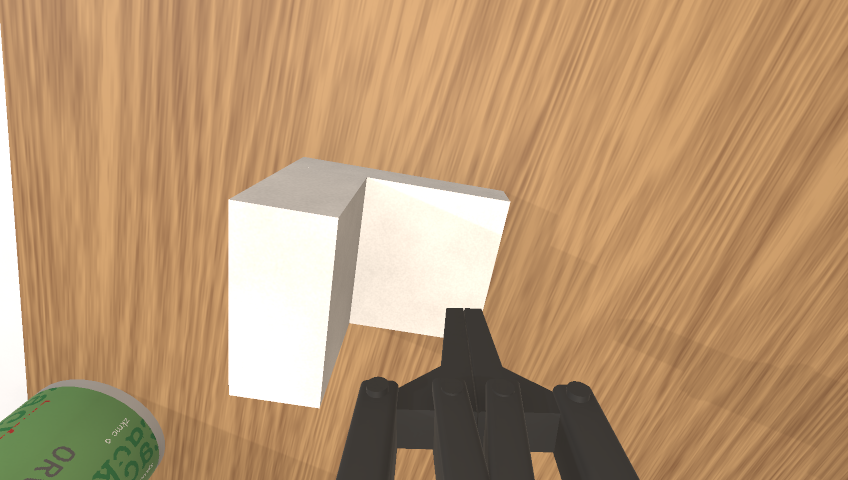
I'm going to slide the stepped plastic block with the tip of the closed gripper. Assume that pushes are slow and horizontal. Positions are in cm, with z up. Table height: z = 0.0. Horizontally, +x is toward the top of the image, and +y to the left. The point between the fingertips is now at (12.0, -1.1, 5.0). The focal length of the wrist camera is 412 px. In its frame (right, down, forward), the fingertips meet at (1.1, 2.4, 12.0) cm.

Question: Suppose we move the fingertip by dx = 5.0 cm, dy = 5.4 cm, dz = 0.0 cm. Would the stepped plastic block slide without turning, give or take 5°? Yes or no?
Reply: No

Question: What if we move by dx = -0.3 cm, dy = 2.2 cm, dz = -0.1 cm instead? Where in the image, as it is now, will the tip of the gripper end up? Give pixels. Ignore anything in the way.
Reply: (389, 329)

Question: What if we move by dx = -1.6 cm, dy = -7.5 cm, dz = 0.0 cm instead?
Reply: (711, 371)
